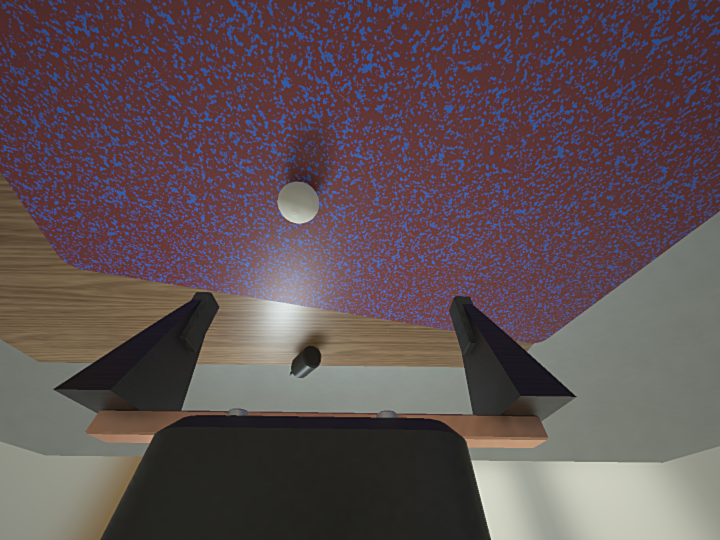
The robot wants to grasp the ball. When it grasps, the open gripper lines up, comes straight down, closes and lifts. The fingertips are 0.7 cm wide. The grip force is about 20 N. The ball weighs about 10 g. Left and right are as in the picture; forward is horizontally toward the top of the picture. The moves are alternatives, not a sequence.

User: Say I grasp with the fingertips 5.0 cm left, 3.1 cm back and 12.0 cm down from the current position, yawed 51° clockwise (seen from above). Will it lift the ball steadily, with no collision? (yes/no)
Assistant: no

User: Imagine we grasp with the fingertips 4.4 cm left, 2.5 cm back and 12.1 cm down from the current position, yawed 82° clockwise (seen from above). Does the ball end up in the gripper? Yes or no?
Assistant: Yes

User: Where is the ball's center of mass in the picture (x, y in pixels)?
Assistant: (298, 202)
